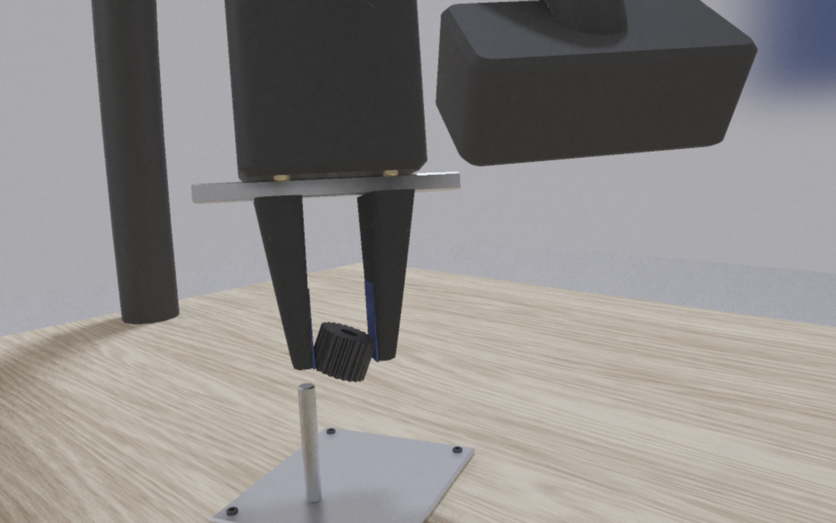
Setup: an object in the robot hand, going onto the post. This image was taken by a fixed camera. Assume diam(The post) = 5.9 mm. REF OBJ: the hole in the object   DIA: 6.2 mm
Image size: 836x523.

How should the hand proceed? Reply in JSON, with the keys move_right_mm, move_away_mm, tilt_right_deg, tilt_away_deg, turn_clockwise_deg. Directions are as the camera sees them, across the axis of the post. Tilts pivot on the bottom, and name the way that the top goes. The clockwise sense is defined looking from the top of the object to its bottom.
{"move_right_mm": -10.5, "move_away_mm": -2.0, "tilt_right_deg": -21, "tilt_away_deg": 0, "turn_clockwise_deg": 0}
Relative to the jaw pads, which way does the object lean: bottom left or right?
Left
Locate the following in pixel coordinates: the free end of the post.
[306, 385]
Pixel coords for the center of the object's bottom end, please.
[336, 370]
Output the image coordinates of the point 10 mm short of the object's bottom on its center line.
[345, 342]
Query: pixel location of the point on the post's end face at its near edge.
[306, 387]
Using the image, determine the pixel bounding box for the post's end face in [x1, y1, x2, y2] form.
[299, 382, 313, 387]
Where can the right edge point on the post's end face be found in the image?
[313, 384]
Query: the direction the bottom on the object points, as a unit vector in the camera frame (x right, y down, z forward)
[-0.33, 0.94, 0.10]
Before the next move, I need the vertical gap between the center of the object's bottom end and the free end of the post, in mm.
4 mm
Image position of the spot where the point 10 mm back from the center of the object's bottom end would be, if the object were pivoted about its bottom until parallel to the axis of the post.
[334, 341]
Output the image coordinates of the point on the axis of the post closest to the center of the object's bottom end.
[305, 374]
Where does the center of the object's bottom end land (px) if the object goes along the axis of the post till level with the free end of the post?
[337, 380]
